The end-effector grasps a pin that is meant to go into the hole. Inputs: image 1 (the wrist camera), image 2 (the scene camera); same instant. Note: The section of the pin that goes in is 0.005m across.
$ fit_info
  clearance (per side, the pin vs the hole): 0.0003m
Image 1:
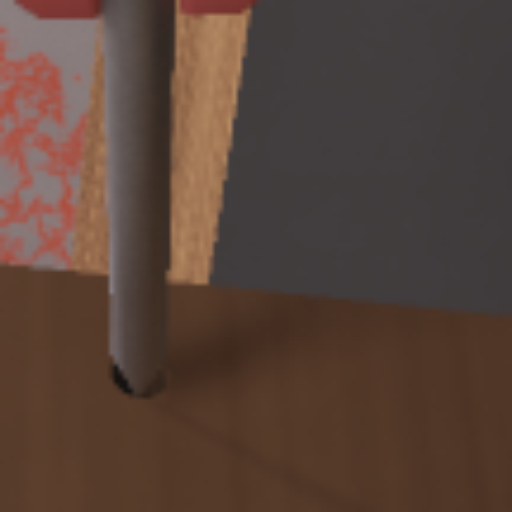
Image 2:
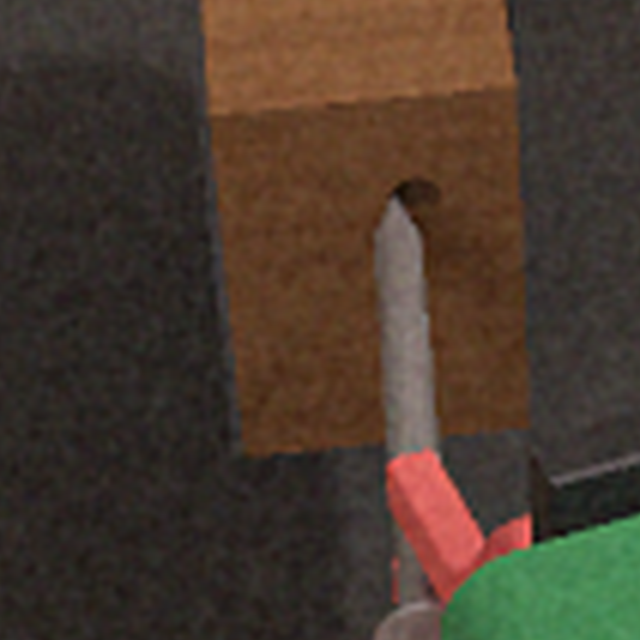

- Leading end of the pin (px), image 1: (139, 393)
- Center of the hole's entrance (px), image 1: (139, 373)
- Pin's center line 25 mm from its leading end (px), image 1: (139, 233)
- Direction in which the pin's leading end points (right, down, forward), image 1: [-0.01, 0.52, 0.85]
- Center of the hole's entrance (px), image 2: (415, 196)
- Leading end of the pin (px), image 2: (393, 199)
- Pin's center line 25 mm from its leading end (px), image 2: (405, 344)
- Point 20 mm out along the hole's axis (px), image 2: (431, 340)
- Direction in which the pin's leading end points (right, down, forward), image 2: [-0.12, -0.48, 0.87]
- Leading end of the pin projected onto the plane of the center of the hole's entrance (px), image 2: (393, 198)
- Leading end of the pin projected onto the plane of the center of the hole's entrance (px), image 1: (139, 394)

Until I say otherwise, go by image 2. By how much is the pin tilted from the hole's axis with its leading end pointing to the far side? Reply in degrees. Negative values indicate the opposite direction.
12

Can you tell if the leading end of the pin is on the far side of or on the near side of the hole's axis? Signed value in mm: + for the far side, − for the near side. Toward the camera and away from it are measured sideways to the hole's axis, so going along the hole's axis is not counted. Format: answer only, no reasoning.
-0.1
